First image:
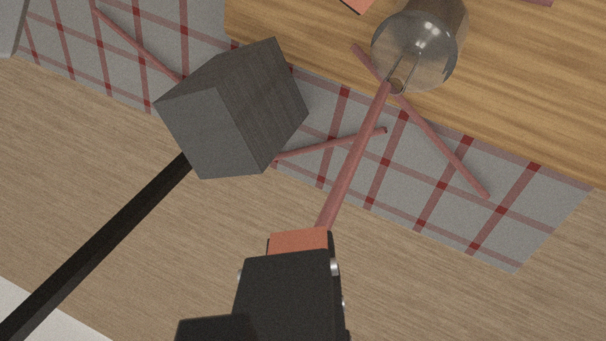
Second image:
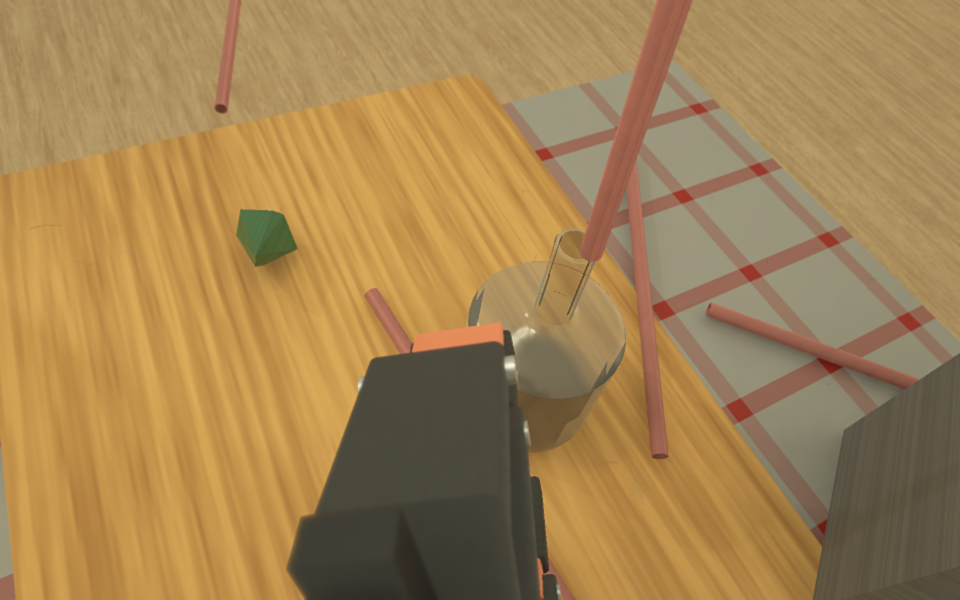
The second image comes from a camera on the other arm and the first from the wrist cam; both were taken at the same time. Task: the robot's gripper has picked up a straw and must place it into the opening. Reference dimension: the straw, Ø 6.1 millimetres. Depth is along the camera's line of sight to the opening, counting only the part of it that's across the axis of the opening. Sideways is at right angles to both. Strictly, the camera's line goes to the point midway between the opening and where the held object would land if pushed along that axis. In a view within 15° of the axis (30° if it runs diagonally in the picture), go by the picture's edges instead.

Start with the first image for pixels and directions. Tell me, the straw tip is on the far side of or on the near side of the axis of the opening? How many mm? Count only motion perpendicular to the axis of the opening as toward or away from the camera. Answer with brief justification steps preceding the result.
The first image: tip at [385, 86], opening at [393, 86]
The second image: tip at [591, 252], opening at [577, 244]
Let g be the gap along the axis, d the offset away from the first image's camera, and s the offset to the right in the first image
s ≈ -3.6 mm
In the first image it looks 2.2 mm out along the axis: 0.51 g + 0.86 d + 0.01 s = 2.2
In the second image it looks 4.1 mm across the axis (right is positive): 0.78 d - 0.62 s = 4.1
Solving: g = 0.3 mm, d = 2.4 mm
Answer: far side, 2.4 mm
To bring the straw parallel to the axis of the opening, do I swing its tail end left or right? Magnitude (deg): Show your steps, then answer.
Tip at [385, 86]
50 mm back along its center line: [361, 140]
If it were straight, that would be at [355, 137]
The difference has a component of 6.8 px right
At about 2.22 px/mm, that's 6.8 / 2.22 = 3.1 mm
Its tail end leans asin(3.1 / 50) = 4° that way, so its tip points left
Answer: left, 4 degrees
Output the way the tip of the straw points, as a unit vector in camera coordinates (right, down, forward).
[0.35, -0.62, 0.70]
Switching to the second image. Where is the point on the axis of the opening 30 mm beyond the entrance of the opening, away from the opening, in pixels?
[607, 162]
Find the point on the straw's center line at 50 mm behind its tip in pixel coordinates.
[645, 89]
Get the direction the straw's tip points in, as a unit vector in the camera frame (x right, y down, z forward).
[-0.08, 0.60, 0.79]
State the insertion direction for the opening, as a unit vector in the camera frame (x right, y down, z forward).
[-0.10, 0.56, 0.82]
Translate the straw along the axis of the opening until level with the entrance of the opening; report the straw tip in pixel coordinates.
[590, 253]
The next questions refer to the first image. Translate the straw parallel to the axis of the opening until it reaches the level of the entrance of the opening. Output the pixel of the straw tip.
[385, 86]
